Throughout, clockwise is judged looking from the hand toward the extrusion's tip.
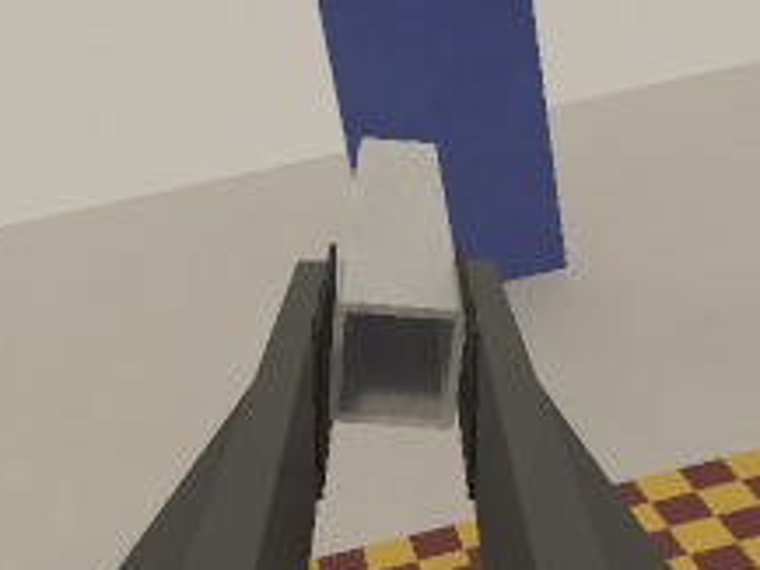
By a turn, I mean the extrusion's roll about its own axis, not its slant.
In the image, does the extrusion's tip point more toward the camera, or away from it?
away
